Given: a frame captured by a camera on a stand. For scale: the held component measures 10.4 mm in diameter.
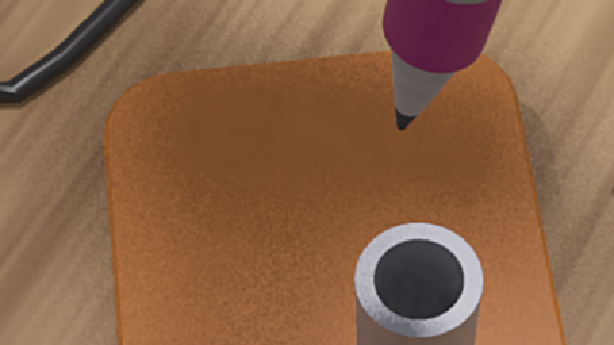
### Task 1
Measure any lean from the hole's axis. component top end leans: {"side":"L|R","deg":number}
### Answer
{"side":"R","deg":9}
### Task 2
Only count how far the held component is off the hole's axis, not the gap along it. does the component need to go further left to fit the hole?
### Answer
no
